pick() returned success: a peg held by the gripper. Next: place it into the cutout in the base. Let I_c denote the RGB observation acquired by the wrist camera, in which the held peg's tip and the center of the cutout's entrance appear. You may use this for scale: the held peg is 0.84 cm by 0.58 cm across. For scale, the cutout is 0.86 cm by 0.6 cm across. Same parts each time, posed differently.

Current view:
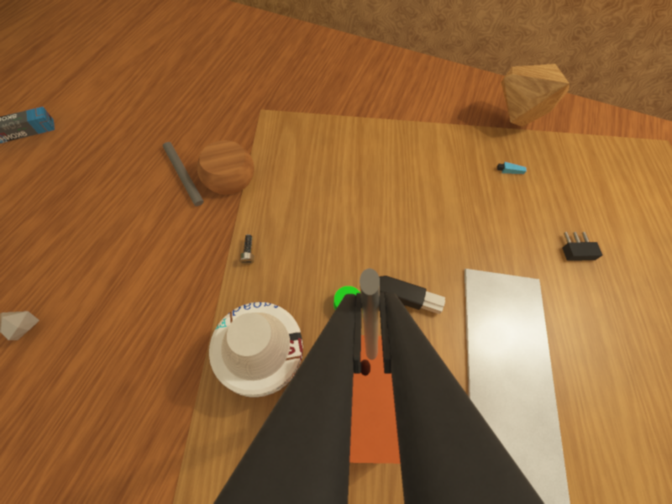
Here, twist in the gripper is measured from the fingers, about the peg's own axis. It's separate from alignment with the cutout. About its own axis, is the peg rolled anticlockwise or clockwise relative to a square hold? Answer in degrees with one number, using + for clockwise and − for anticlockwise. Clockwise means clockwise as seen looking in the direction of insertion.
0
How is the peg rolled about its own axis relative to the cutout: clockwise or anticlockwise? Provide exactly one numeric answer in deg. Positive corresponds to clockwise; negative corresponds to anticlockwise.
0
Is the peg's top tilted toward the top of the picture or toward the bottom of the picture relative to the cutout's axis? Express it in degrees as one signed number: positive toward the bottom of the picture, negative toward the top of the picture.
-2

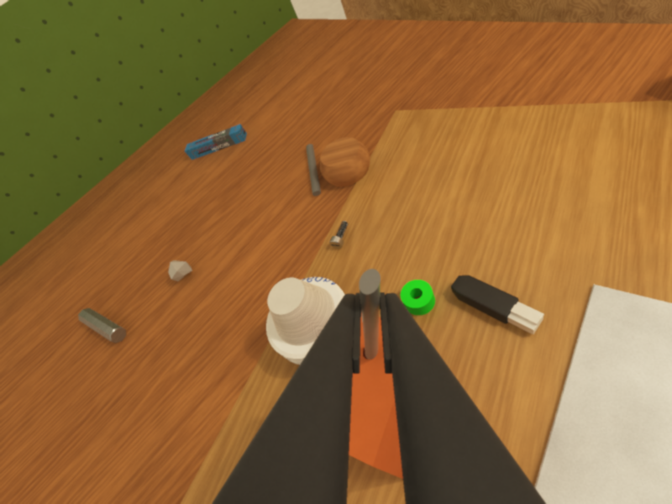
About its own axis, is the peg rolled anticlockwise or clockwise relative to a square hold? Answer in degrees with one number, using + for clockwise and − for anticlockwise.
22
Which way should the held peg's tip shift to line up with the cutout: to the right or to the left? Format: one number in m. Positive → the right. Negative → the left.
-0.0015
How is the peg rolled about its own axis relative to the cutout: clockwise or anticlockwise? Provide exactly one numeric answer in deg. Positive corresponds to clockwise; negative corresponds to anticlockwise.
0
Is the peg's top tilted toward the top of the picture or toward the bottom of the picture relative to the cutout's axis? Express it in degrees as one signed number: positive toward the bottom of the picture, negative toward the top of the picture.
7

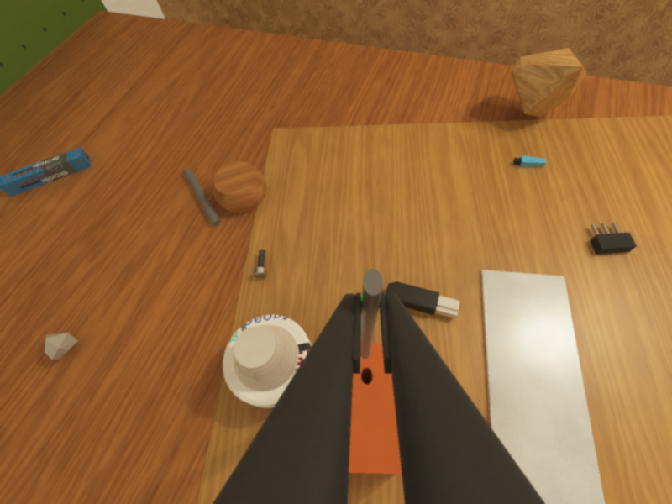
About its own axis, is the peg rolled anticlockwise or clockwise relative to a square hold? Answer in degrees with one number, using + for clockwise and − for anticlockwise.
0
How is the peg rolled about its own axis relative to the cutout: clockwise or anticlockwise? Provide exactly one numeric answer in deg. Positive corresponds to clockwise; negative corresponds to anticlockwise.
0
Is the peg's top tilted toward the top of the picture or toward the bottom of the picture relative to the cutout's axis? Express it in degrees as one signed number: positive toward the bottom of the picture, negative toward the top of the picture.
0

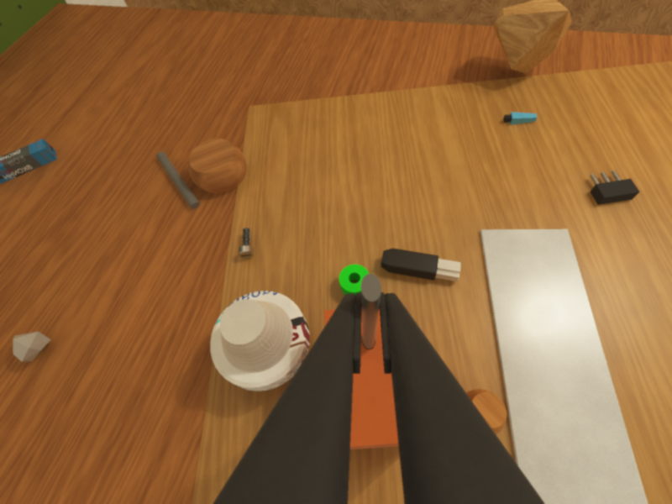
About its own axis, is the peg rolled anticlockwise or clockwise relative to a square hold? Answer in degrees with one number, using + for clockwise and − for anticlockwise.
-5
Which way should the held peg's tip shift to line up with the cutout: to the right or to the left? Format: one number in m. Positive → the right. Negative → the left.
0.0000
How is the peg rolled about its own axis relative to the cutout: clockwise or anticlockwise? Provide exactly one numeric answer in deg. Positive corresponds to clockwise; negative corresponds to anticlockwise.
0
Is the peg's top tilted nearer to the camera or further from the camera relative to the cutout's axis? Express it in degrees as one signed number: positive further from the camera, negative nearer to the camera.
-5

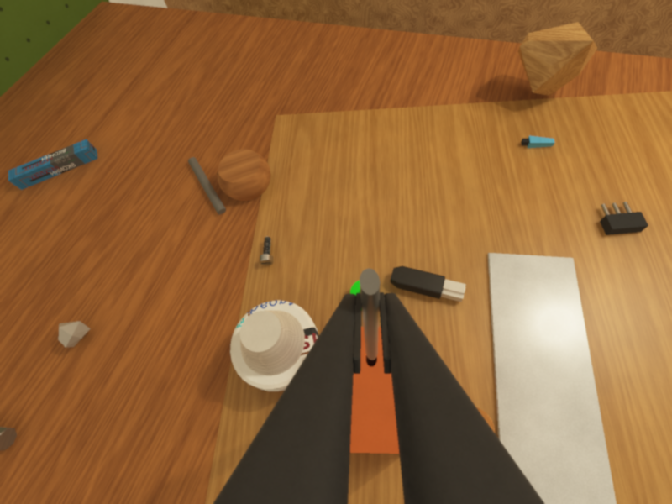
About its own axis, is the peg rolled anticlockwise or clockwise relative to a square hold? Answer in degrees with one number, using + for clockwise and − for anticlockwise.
-5
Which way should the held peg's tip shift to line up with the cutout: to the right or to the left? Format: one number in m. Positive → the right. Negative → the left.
-0.0010
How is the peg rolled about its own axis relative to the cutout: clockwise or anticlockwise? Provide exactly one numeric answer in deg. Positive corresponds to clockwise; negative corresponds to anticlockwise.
-5
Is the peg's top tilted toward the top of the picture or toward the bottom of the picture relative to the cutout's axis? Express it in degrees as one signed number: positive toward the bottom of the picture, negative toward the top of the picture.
-2

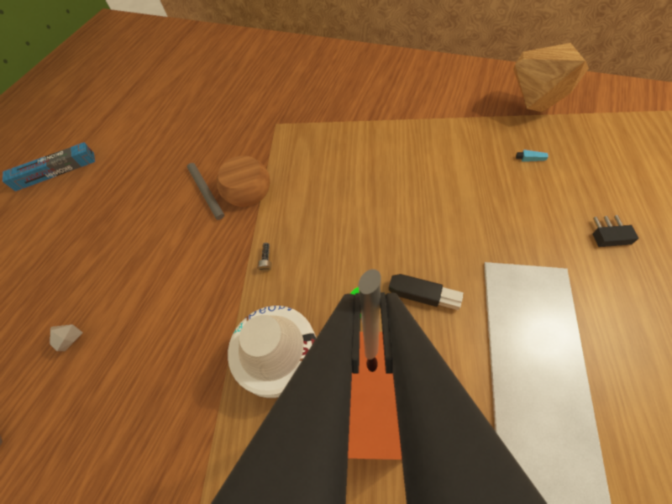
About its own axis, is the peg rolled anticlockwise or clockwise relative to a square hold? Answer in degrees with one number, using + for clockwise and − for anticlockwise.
30
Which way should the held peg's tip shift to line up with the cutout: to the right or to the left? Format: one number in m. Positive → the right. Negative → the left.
0.0000
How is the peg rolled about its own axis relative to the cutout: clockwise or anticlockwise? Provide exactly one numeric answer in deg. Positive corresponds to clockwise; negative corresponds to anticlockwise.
30
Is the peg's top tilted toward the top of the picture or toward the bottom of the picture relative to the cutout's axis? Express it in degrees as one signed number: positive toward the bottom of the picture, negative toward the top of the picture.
0

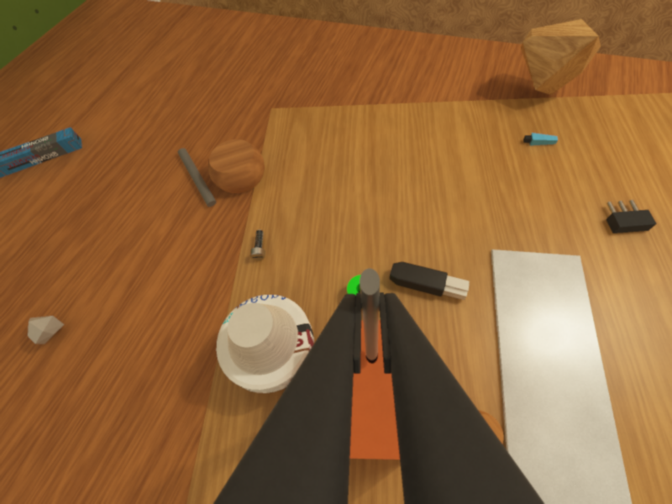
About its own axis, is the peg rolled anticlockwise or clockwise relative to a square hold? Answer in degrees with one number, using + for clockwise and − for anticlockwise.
0
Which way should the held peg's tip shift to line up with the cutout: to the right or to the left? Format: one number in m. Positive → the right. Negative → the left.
0.0000
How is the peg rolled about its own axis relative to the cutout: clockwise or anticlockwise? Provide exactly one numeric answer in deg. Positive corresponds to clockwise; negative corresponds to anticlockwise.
0
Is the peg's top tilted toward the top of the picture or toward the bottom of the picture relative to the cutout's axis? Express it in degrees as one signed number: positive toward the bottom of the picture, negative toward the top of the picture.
0

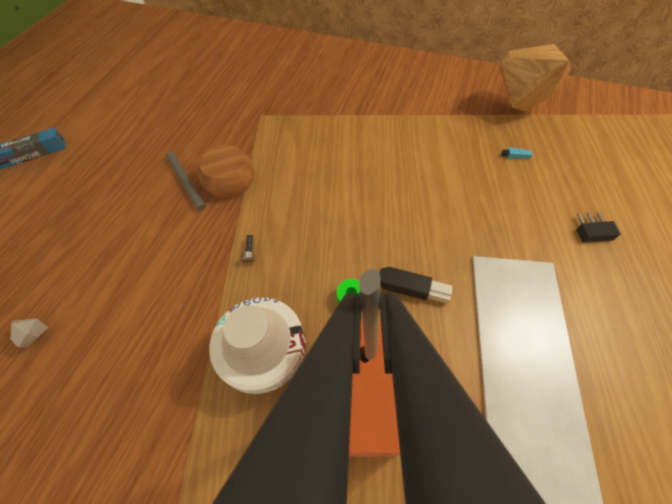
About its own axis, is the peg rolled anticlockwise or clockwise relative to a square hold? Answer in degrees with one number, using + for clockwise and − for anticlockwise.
20
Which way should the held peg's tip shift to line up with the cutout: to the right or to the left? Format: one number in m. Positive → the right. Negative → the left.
-0.0027
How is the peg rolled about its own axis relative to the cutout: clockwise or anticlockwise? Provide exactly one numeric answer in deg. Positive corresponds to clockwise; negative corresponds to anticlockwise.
22
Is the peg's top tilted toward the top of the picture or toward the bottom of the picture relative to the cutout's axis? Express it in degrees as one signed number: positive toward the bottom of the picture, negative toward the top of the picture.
1
